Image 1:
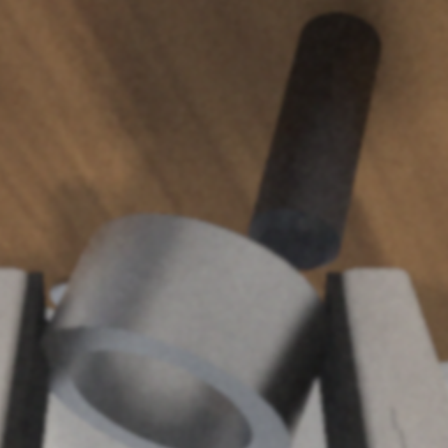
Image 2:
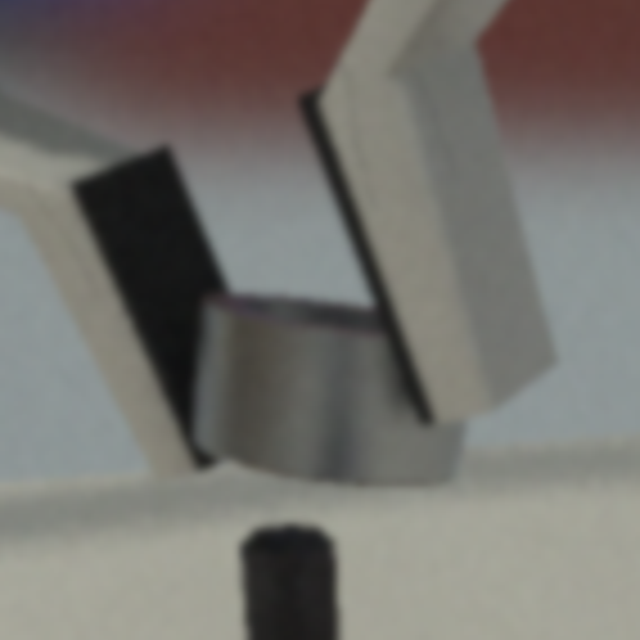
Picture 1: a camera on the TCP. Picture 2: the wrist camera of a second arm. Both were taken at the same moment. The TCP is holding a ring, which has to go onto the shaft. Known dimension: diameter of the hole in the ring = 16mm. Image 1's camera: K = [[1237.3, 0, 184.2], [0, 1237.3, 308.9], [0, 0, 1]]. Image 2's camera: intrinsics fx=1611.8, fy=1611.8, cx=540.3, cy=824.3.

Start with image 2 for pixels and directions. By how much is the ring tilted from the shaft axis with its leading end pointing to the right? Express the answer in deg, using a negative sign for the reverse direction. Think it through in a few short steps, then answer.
Leading end at (328, 456)
10 mm back along its center line: (340, 333)
If it were straight, that would be at (323, 332)
The difference has a component of 17.0 px to the right
At about 12.31 px/mm, that's 17.0 / 12.31 = 1.4 mm
Its tail end leans asin(1.4 / 10) = 8° that way, so its leading end points to the left
Answer: -8
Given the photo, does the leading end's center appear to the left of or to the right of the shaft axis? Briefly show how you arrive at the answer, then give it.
Leading end at (328, 456), shaft at (287, 530)
Gap along the axis ≈ 7.1 mm
Pushed straight on, it lands at (332, 540)
Its miss has a component of 45.2 px to the right
Scale that way ≈ 11.6 px/mm
Offset = 45.2 / 11.6 = 3.9 mm
Answer: Right
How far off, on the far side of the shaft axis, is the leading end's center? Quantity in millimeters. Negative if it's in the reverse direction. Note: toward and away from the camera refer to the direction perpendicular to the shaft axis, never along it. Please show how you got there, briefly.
Image 2: leading end at (328, 456), shaft at (287, 530)
Image 1: leading end at (208, 294), shaft at (291, 249)
Let g be the gap along the axis, d the offset away from image 2's camera, and s the offset to the right in image 2
s ≈ 3.9 mm
In image 2 it looks 6.1 mm out along the axis: 0.98 g + 0.2 d = 6.1
In image 1 it looks -6.1 mm across the axis (right is positive): 0.71 d - 0.71 s = -6.1
Solving: g = 7.2 mm, d = -4.7 mm
Answer: -4.7
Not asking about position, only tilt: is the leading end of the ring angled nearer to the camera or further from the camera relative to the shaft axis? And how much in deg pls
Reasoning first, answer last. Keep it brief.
If it were straight, the ring would be seen about 81° from end-on
It's seen about 79° from end-on
Its tail end leans 81 - 79 = 2° nearer to the camera, so its leading end points further from the camera
Answer: 2° further
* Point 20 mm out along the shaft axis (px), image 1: (246, 444)
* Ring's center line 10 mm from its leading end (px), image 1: (165, 392)
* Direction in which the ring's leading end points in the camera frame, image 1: [0.35, -0.81, 0.47]
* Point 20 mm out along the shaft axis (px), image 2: (273, 292)
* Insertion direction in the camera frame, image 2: [0.00, 0.93, 0.37]
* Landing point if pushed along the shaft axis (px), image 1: (225, 230)
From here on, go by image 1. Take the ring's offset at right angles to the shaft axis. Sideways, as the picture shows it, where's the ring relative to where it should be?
Too far left
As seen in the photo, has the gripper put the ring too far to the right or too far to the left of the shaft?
It has put it too far to the left.
